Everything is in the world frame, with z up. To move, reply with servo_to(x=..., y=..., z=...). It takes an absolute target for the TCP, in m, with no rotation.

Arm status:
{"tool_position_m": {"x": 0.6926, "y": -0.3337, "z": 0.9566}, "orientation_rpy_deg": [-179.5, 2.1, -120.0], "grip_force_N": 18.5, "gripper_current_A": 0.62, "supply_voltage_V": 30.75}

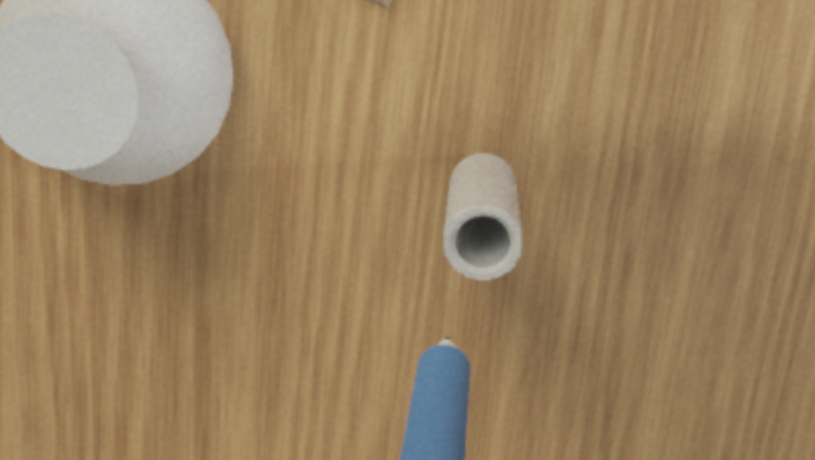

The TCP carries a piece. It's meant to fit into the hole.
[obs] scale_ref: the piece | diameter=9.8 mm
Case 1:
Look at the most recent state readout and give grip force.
18.5 N
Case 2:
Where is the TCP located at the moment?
{"x": 0.6926, "y": -0.3337, "z": 0.9566}
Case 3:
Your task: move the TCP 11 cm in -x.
servo_to(x=0.5826, y=-0.3337, z=0.9566)
